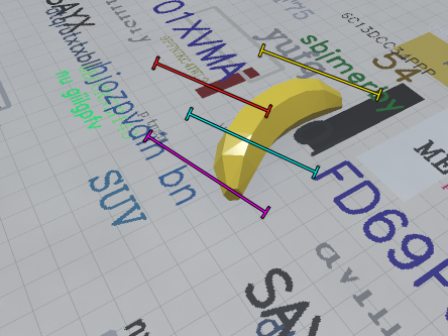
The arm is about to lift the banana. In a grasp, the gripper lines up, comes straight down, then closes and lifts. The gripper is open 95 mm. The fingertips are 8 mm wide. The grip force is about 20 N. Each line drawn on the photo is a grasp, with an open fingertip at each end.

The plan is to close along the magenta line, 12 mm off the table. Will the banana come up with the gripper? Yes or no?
No
